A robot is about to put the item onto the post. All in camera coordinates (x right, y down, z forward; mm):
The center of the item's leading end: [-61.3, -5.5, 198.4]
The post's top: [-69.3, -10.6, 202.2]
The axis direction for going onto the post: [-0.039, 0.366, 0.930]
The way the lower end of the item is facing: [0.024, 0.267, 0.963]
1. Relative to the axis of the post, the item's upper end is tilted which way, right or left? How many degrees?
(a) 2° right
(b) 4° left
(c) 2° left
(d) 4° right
b
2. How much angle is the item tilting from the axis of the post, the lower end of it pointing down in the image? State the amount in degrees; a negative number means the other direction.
-6
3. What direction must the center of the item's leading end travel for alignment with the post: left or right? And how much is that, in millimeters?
Left, 7.9 mm
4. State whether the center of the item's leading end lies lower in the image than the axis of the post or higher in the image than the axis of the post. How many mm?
Lower, 6.2 mm
